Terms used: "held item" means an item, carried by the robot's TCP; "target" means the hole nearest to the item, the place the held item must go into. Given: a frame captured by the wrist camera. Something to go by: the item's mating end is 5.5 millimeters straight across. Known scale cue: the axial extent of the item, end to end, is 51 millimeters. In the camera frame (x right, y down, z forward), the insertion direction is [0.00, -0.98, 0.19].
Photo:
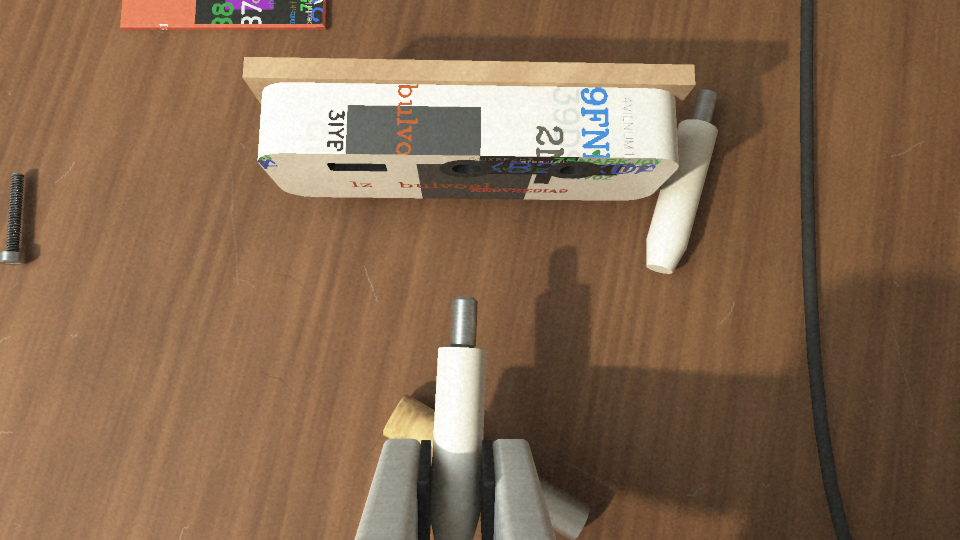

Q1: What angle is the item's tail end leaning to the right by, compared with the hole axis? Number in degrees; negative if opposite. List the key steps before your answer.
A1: Tip at [465, 297]
30 mm back along its center line: [458, 442]
If it were straight, that would be at [464, 442]
The difference has a component of 5.9 px to the left
At about 4.89 px/mm, that's 5.9 / 4.89 = 1.2 mm
Its tail end leans asin(1.2 / 30) = 2° that way, so its tip points to the right
So: -2
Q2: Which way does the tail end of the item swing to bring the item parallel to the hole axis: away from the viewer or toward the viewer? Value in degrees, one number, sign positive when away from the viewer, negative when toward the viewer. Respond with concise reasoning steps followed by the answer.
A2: If it were straight, the item would be seen about 82° from end-on
It's seen about 81° from end-on
Its tail end leans 82 - 81 = 1° toward the viewer, so its tip points away from the viewer
So: 1
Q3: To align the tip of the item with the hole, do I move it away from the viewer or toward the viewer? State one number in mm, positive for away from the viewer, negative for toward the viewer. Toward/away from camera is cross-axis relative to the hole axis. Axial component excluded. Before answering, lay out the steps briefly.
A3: Tip at [465, 297], hole at [466, 168]
Gap along the axis ≈ 27.8 mm
Pushed straight in, it lands at [466, 172]
Its miss has a component of 3.8 px away from the viewer
Scale that way ≈ 1.47 px/mm
Offset = 3.8 / 1.47 = 2.6 mm
So: -2.6
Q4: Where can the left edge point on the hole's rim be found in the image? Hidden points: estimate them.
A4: [451, 168]
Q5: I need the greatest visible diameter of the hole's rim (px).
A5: 28 px
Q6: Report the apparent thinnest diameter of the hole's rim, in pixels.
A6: 9 px
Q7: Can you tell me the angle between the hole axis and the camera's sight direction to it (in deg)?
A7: 71°
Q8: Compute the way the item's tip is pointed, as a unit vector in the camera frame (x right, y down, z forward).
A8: [0.04, -0.98, 0.20]
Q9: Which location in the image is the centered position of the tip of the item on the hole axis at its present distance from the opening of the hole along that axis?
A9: [465, 295]
